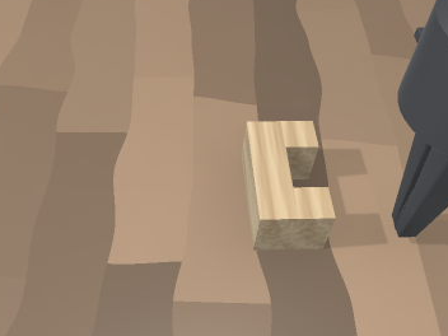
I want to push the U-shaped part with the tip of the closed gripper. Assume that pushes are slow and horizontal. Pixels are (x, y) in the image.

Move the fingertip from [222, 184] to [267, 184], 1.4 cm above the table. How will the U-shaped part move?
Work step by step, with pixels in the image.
In the image, it goes mostly right.
The center of mass is at [279, 183].
The push's line passes through the center of mass.
Pushing right, through the center of mass, slides it with almost no turn.
Answer: It slides along with almost no turn.
